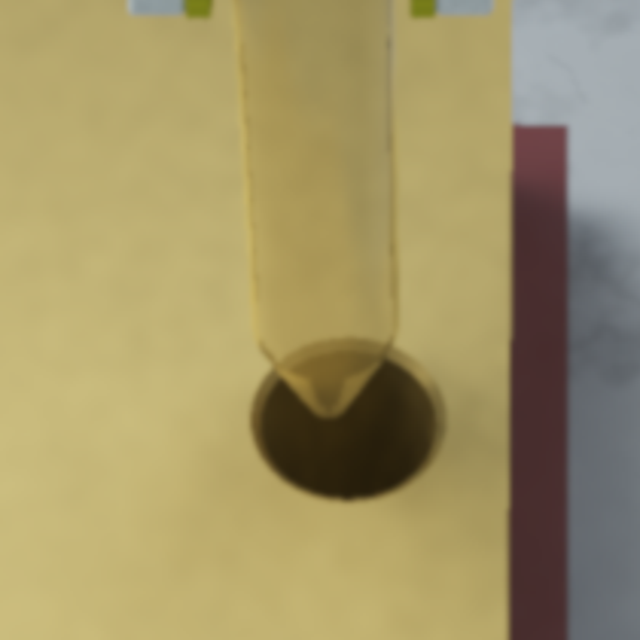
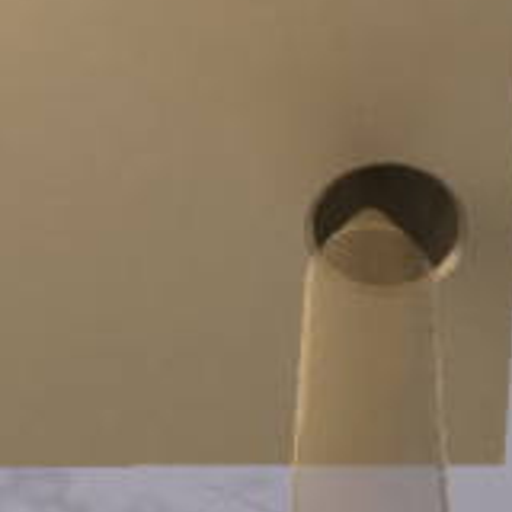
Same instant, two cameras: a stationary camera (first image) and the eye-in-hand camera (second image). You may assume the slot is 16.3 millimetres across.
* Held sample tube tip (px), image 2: x=369, y=221
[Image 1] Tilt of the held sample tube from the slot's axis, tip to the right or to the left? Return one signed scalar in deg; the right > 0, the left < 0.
1
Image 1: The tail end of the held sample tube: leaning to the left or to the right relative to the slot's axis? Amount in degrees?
1° left
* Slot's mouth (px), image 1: x=348, y=418
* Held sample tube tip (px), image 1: x=328, y=403
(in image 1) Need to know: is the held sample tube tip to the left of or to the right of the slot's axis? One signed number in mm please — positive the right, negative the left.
-1.8
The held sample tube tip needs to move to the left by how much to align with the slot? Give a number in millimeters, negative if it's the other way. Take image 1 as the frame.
-1.8
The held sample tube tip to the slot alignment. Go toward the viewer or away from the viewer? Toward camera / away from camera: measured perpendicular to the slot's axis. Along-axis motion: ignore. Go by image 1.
Toward
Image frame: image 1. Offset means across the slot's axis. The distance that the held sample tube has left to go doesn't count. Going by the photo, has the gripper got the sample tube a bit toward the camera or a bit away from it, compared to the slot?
A bit away from the camera, 1.5 mm.
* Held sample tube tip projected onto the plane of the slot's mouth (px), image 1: x=328, y=404
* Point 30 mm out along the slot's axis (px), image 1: x=349, y=226
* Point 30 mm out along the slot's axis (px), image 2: x=396, y=427
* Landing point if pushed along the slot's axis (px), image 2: x=369, y=220
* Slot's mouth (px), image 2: x=386, y=231
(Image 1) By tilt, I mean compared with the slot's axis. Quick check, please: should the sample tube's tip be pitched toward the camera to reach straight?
No
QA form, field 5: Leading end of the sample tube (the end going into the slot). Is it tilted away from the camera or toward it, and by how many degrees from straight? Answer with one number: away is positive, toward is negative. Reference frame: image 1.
-4°
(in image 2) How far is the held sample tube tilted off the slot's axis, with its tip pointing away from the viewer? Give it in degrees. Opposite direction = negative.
4
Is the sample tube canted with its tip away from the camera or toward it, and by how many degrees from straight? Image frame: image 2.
Tip away from the camera, 4°
